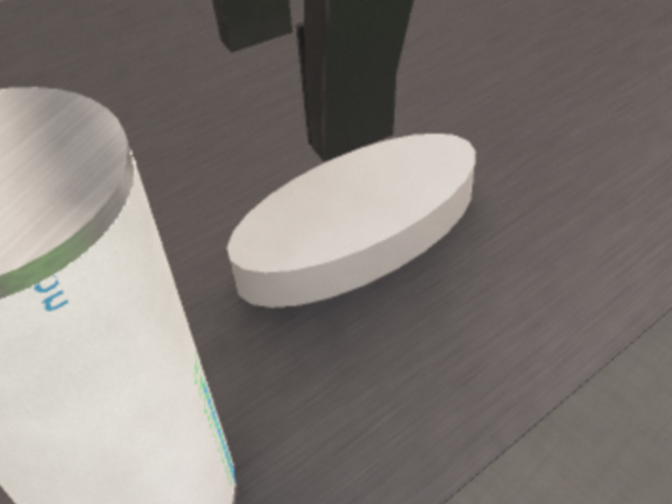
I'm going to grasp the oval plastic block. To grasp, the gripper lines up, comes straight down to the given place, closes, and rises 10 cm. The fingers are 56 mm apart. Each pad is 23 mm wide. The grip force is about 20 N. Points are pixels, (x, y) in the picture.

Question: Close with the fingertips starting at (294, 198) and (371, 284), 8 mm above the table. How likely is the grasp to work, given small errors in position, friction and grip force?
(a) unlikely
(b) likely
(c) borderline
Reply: c
